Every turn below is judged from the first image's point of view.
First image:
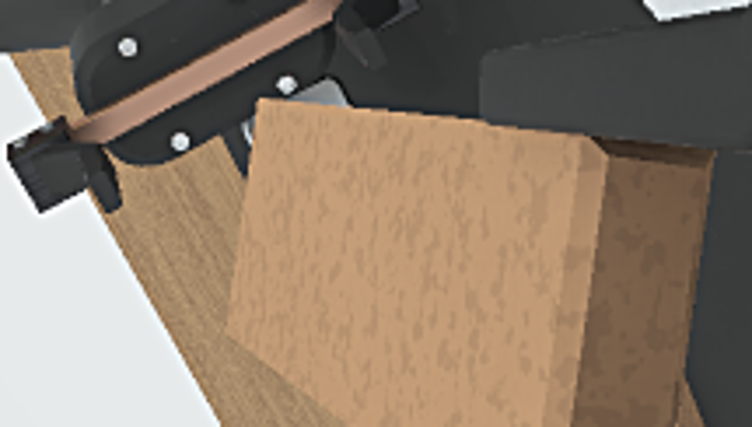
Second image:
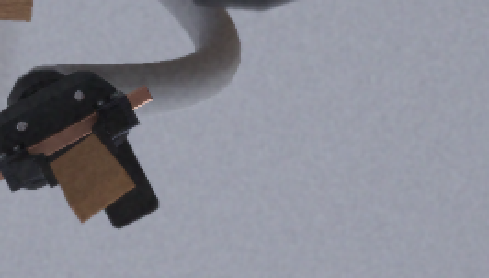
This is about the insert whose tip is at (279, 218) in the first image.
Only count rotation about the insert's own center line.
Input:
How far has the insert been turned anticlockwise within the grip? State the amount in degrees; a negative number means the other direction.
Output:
-7
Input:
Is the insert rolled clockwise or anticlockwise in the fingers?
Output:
Clockwise
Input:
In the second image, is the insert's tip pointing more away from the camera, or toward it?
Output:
Toward
